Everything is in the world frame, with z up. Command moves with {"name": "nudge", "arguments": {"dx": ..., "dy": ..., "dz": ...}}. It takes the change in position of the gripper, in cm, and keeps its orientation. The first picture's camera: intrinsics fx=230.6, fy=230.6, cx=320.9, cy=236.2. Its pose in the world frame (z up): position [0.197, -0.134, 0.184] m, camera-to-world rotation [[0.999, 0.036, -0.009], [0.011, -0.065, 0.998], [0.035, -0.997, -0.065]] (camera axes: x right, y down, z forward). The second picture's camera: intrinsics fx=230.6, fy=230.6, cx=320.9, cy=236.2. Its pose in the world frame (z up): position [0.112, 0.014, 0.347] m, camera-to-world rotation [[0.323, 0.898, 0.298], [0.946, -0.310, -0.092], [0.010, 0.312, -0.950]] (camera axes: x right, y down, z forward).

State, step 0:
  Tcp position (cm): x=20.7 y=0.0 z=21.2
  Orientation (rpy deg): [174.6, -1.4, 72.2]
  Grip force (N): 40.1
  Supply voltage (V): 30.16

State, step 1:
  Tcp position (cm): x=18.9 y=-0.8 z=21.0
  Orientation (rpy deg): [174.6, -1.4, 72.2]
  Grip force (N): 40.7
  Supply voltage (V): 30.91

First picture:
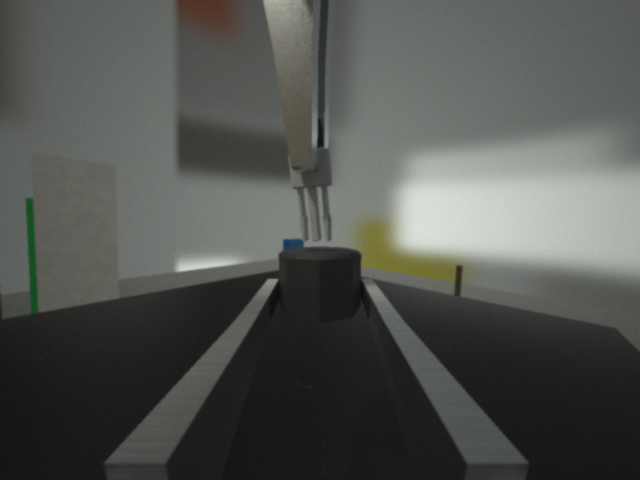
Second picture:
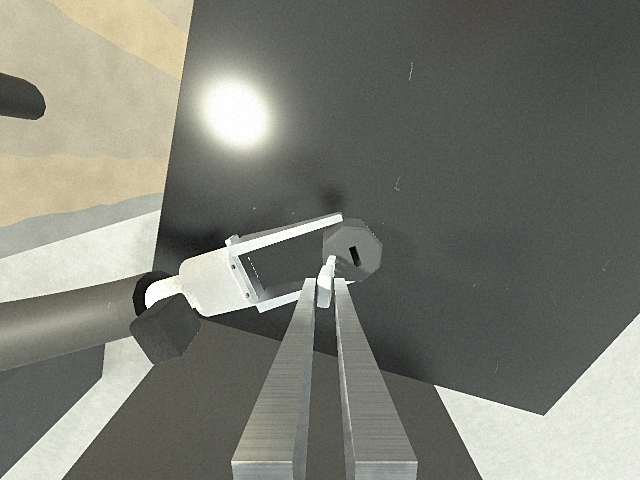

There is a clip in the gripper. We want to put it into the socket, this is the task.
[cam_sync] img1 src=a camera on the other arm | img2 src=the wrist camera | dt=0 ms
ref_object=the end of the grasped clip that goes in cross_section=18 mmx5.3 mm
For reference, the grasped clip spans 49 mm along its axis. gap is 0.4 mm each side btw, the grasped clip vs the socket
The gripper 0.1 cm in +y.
{"name": "nudge", "arguments": {"dx": 0.0, "dy": 0.1, "dz": 0.0}}
